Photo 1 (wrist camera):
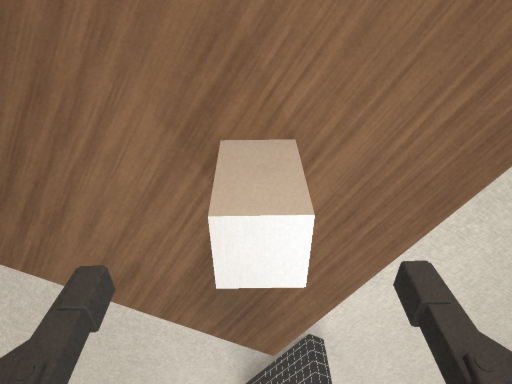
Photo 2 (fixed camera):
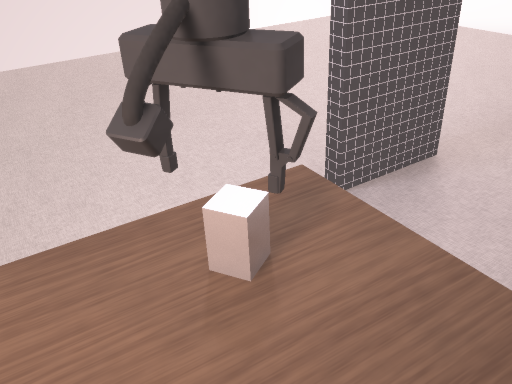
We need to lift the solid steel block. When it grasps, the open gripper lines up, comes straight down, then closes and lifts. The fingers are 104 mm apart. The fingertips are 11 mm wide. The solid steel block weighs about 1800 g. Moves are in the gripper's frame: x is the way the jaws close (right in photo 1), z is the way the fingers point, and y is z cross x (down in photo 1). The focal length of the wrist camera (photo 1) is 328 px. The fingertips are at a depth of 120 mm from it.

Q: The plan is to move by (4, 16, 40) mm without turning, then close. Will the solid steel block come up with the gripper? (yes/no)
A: no
